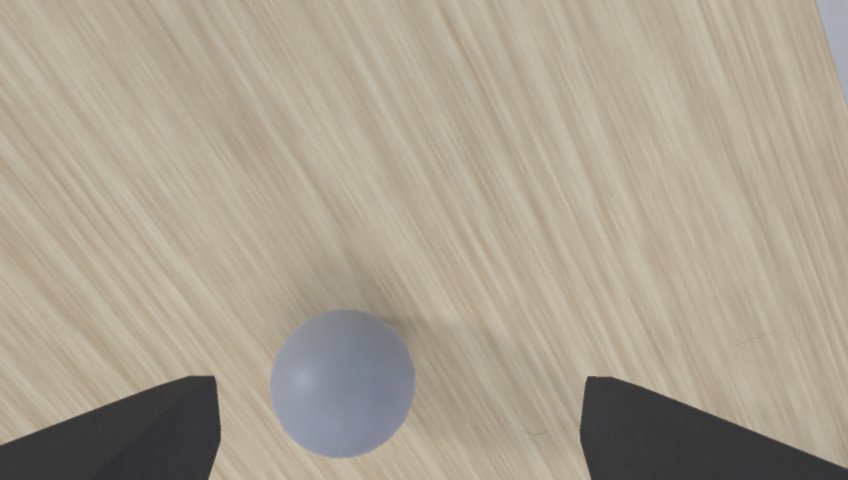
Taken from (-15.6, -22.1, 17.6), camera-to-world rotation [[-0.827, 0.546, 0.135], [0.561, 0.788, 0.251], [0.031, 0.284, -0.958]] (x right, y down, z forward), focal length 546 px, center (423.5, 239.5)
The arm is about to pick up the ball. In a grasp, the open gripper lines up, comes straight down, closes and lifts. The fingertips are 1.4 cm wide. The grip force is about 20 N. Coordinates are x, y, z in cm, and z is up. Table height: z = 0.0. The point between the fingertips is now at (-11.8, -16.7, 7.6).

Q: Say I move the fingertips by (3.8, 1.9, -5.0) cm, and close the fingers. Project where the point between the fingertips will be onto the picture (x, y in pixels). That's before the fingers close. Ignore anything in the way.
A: (340, 419)

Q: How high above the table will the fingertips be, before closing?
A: 2.6 cm

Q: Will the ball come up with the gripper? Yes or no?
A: Yes

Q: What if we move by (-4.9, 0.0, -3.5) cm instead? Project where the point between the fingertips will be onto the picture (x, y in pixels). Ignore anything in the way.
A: (560, 232)

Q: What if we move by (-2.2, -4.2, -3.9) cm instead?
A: (382, 156)

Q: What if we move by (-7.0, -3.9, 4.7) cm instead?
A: (780, 14)

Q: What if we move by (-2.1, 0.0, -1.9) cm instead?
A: (477, 314)

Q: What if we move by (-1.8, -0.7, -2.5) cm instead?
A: (446, 290)

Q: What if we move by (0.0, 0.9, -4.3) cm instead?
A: (420, 342)

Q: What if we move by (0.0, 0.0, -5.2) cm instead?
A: (403, 307)
